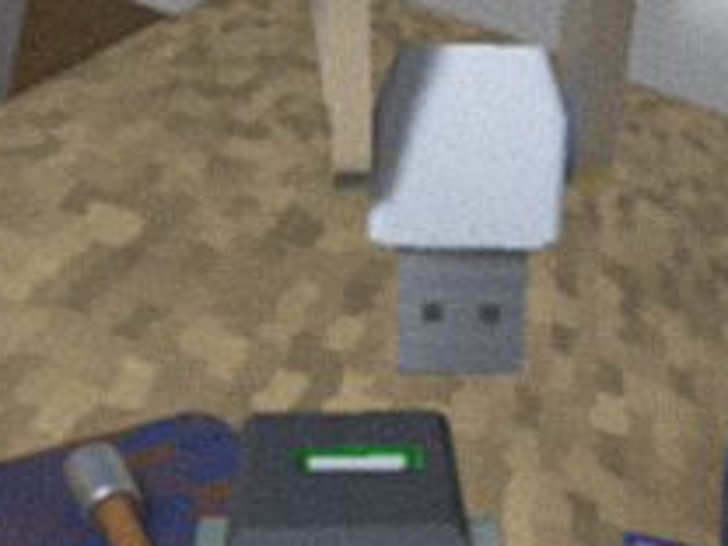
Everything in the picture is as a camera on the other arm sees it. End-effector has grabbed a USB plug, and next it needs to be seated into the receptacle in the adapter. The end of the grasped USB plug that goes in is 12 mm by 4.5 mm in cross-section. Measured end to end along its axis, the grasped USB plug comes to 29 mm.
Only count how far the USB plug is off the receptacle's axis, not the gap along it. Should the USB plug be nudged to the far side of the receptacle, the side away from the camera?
Yes

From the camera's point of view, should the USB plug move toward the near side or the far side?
Toward the far side.

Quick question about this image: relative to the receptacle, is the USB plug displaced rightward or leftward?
It's displaced rightward.

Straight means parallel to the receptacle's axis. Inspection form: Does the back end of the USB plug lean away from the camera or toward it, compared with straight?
The back end leans 10° away from the camera.

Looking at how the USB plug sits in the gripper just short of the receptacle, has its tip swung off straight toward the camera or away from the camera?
Its tip has swung 10° toward the camera.
